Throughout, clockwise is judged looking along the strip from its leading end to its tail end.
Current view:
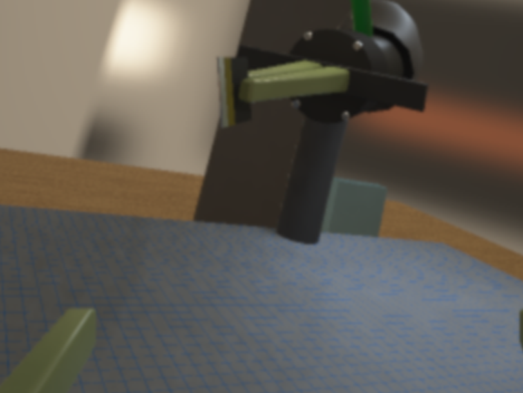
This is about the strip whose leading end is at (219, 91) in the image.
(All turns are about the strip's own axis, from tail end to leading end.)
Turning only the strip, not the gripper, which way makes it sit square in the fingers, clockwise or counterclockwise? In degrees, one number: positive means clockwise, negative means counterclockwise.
17
